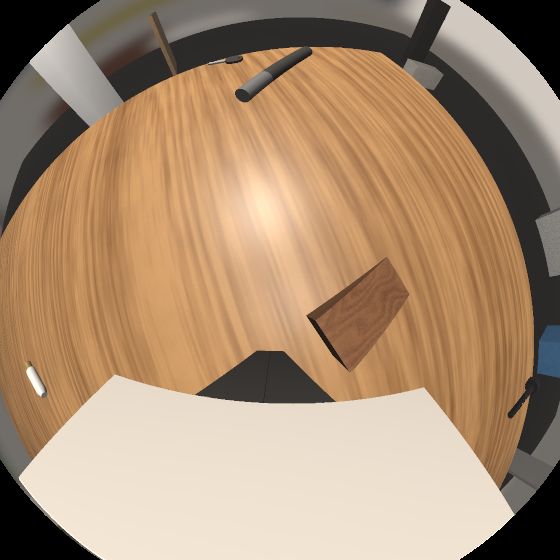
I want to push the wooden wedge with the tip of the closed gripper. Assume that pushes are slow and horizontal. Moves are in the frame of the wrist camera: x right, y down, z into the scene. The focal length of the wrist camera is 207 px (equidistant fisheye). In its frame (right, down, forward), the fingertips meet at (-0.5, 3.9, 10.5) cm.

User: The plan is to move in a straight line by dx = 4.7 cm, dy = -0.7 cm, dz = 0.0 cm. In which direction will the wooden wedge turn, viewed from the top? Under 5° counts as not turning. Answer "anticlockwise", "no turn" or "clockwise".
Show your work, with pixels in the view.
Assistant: The push goes from (270, 353) to (356, 339).
In the view, it goes mostly right.
The center of mass is at (357, 314).
The push's line passes below the center of mass.
Pushing right, below the center of mass, turns it counterclockwise.
Answer: anticlockwise
